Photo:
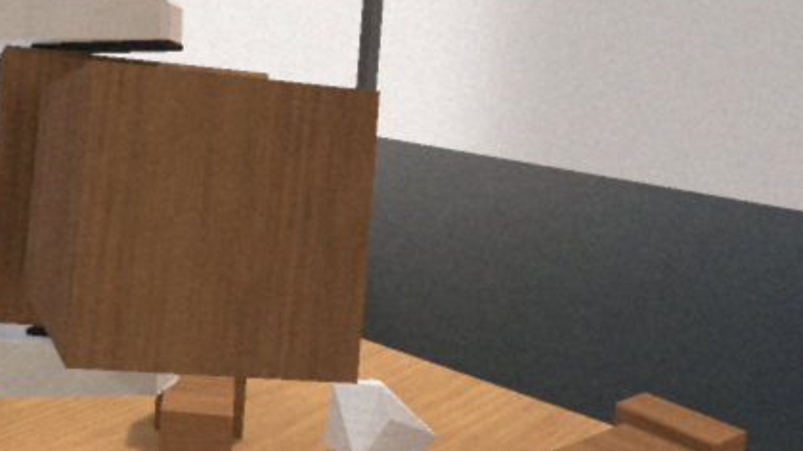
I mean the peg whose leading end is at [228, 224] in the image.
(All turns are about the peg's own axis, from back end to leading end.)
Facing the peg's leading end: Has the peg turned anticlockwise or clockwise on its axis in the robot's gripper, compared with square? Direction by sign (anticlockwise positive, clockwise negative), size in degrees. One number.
-4
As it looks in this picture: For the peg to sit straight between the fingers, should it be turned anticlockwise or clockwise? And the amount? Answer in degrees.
anticlockwise, 4°
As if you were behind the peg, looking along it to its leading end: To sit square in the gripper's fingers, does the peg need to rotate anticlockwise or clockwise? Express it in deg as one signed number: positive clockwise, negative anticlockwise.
4
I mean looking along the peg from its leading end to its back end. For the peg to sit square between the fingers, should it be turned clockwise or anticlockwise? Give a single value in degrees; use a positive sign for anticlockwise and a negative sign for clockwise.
4
